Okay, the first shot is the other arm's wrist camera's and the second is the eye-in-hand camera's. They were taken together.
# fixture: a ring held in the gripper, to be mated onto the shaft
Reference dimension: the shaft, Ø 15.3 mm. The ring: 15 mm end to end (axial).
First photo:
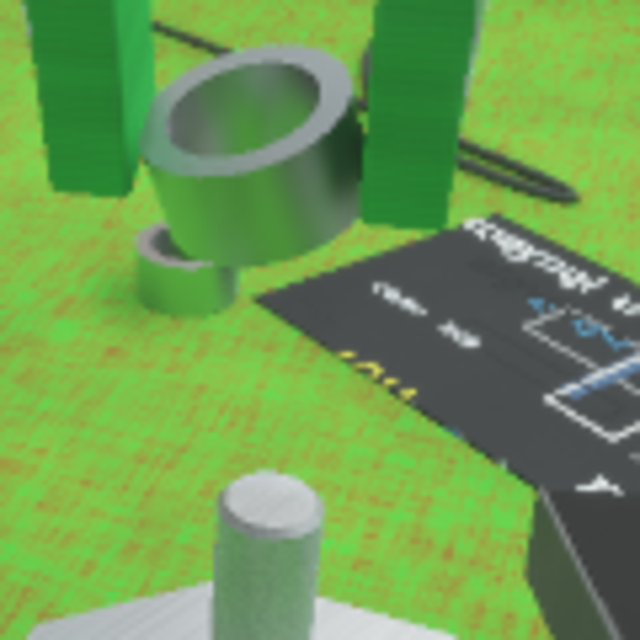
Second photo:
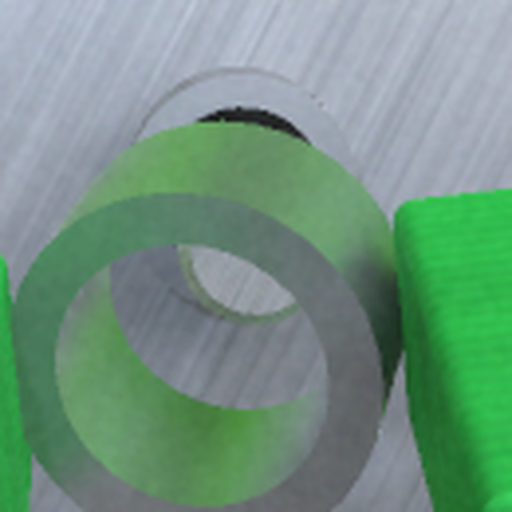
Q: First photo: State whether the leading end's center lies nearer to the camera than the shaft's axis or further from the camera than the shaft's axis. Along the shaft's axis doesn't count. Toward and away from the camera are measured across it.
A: further
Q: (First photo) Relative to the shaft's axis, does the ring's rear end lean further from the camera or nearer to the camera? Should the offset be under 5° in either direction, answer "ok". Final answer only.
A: nearer
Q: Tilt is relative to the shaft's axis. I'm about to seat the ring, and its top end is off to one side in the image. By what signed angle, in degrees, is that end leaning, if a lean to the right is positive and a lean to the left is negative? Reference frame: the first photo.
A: -16°
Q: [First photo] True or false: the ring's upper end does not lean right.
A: true
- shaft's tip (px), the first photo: [270, 499]
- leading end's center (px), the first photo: [270, 200]
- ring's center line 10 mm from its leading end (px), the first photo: [251, 137]
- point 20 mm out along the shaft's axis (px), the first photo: [279, 380]
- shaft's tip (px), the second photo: [256, 247]
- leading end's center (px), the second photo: [233, 289]
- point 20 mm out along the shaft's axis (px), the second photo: [266, 282]
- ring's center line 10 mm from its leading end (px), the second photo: [204, 347]
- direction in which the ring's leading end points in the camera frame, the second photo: [0.19, -0.19, 0.96]
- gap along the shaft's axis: 45 mm
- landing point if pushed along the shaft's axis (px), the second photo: [219, 211]
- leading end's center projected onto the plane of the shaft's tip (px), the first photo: [252, 480]
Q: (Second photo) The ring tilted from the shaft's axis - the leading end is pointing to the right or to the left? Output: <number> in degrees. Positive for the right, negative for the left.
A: +14
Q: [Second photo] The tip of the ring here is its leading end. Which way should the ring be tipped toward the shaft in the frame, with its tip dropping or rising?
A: dropping
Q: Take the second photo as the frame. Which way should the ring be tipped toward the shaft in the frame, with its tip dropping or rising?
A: dropping
